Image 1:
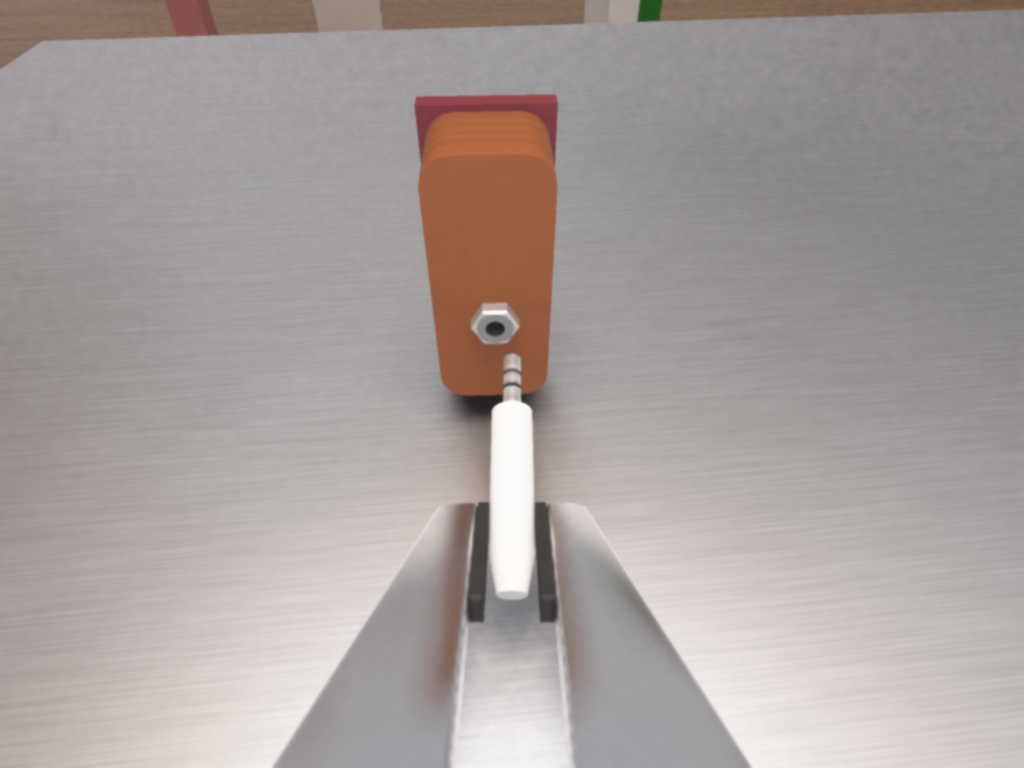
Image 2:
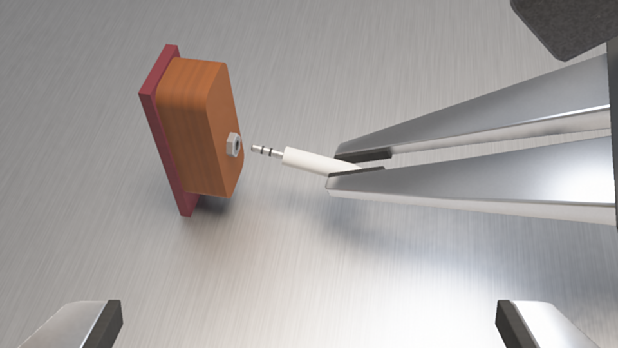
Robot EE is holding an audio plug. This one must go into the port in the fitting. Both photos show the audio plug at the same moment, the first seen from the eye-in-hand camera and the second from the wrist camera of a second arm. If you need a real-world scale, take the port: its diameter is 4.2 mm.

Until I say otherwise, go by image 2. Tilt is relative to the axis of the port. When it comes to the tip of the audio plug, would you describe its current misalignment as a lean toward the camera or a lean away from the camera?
Toward
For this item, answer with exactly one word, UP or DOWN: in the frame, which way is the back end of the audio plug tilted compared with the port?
DOWN
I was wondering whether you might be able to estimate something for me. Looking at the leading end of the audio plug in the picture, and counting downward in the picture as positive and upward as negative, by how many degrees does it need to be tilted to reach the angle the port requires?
+7°
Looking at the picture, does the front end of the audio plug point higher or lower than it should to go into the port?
higher
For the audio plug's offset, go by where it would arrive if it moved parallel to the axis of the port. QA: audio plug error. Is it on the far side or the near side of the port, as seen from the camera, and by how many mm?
Far side, 5.1 mm
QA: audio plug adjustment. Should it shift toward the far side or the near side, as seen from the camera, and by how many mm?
Near side, 5.1 mm
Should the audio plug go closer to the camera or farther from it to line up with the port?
Closer
